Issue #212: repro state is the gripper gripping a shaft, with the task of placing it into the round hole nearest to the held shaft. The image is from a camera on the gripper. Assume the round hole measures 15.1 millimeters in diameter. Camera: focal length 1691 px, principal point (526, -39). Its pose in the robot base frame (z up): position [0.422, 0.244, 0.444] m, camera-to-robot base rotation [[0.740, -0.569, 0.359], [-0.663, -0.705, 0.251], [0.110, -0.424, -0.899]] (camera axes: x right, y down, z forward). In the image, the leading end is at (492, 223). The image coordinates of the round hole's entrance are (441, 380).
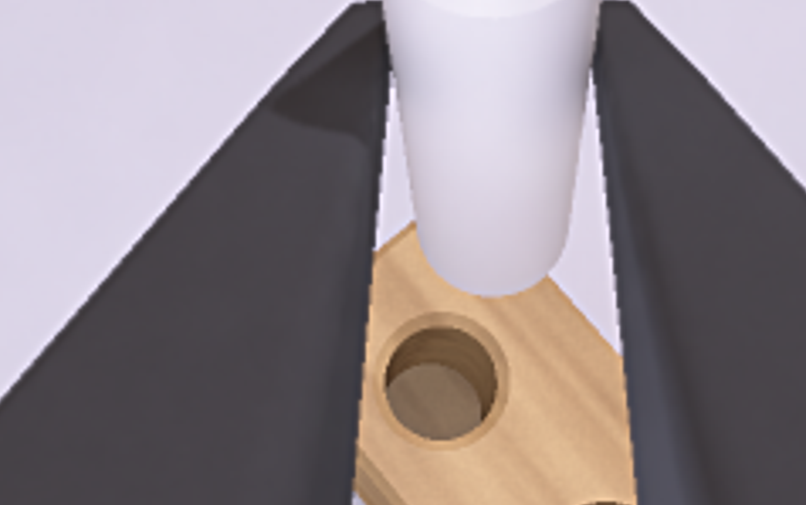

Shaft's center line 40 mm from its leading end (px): (491, 65)
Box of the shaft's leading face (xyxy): [427, 161, 558, 288]
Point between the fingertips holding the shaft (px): (491, 19)
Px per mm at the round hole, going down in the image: 7.6
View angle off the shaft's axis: 16 deg
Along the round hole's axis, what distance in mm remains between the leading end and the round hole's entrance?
Hard to tell from nearly end-on: about 63 to 87 mm. A look from the side would settle it.
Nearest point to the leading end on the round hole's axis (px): (492, 223)
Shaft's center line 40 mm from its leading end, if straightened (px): (543, 66)
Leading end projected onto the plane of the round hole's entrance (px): (442, 380)
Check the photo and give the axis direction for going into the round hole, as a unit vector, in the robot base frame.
[0.00, 0.00, -1.00]
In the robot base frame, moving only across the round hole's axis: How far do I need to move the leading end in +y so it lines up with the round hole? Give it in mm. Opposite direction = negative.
0.0
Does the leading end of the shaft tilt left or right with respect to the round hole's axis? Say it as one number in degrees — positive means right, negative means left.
5
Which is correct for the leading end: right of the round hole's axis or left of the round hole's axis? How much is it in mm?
0.0 mm
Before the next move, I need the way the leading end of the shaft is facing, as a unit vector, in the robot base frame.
[0.07, -0.06, -1.00]
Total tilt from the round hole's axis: 5 deg
